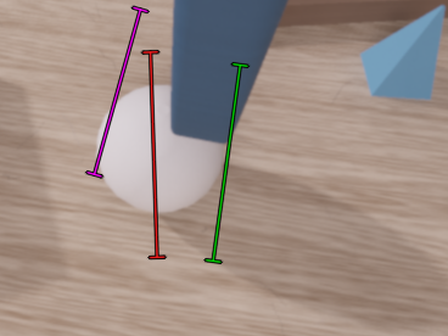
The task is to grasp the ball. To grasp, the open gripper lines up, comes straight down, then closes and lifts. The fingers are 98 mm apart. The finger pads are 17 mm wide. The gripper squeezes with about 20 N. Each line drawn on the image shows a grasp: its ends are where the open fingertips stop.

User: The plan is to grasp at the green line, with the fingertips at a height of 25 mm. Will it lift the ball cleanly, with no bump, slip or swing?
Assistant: No
